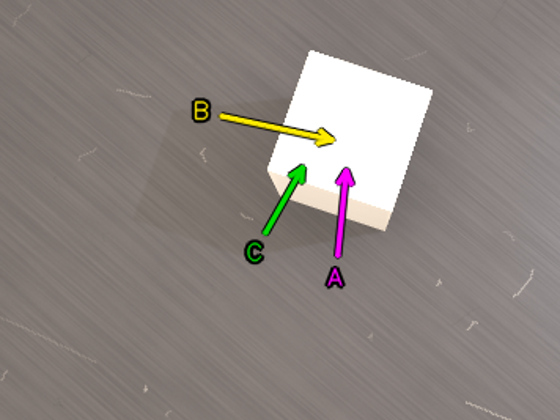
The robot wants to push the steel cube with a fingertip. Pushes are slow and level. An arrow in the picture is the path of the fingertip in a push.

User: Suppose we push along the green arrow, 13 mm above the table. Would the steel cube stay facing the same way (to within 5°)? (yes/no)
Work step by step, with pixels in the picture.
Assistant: The push goes from (265, 232) to (302, 167).
In the picture, it goes mostly up.
The center of mass is at (350, 147). Projected to the push's height, it's at (350, 154).
The push's line passes left of the center of mass.
Pushing up, left of the center of mass, turns it clockwise.
Answer: no
